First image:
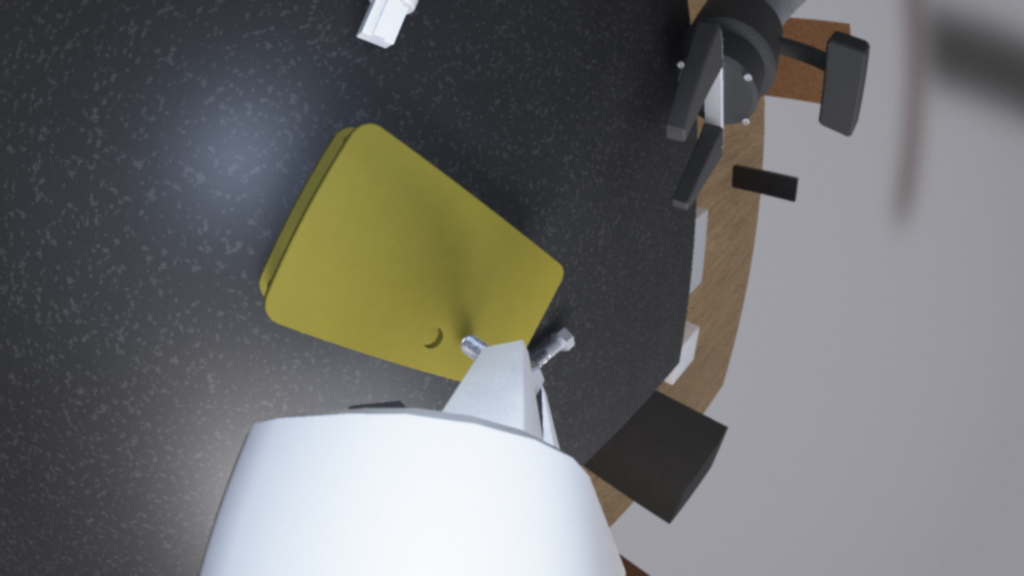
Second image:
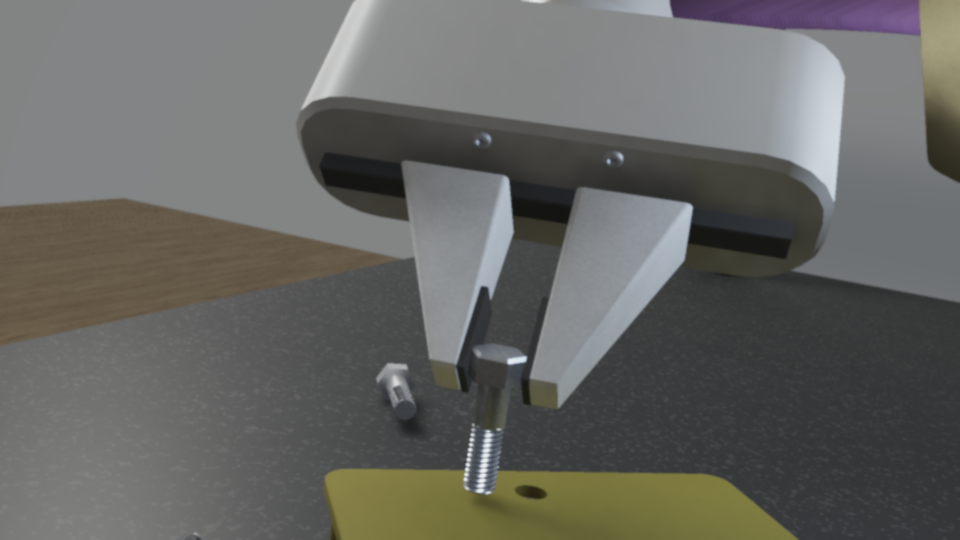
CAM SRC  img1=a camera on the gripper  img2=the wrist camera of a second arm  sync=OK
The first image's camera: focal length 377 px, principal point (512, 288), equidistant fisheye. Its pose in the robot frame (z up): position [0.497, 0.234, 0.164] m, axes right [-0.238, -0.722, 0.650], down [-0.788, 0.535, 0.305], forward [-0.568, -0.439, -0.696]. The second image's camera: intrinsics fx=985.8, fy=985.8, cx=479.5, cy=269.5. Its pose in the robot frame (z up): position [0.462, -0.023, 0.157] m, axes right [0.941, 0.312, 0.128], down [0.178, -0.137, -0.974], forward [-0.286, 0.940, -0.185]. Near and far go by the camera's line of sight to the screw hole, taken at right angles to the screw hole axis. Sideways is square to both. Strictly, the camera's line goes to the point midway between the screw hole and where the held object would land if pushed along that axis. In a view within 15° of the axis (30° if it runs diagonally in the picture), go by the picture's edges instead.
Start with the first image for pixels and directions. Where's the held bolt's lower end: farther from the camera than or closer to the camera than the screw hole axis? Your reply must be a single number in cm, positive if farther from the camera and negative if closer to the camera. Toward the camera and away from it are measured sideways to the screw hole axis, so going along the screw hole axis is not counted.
+1.38
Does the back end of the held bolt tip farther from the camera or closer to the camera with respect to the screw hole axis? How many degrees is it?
1 degree closer
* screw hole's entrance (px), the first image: (433, 338)
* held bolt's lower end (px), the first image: (468, 343)
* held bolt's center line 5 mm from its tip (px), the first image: (476, 349)
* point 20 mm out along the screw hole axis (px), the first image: (463, 362)
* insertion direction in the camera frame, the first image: [-0.65, -0.31, 0.70]
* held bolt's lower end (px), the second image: (478, 488)
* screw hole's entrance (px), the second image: (530, 492)
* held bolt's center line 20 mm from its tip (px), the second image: (490, 410)
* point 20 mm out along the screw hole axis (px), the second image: (542, 416)
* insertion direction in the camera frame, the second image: [-0.13, 0.97, 0.18]
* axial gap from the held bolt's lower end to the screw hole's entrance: 0.23 cm
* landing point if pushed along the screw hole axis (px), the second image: (477, 497)
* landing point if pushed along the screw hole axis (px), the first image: (465, 341)
